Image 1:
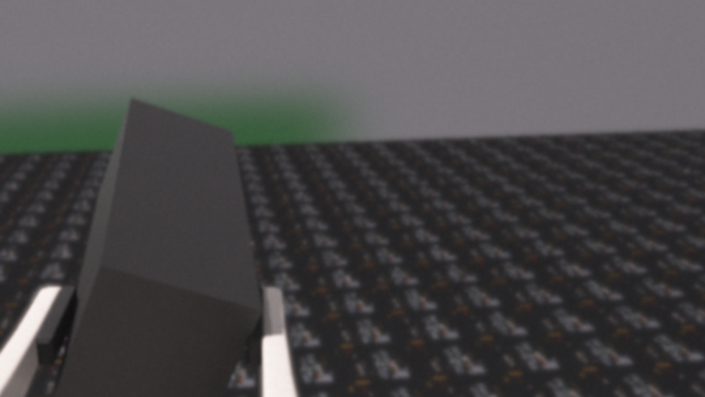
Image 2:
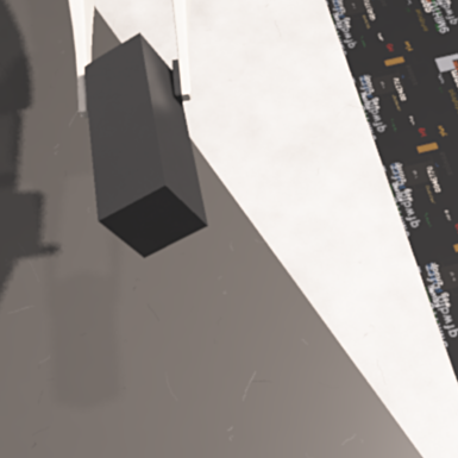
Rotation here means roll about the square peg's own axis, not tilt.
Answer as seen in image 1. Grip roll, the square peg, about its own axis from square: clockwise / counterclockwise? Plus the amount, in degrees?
clockwise, 21°
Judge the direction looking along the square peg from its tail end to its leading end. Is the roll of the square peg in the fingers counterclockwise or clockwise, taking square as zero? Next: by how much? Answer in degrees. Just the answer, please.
clockwise, 21°
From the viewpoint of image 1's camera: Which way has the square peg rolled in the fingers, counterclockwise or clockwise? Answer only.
clockwise
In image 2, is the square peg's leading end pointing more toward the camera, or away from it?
toward
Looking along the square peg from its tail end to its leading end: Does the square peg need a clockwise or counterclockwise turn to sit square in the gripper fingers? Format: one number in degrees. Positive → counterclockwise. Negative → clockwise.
21
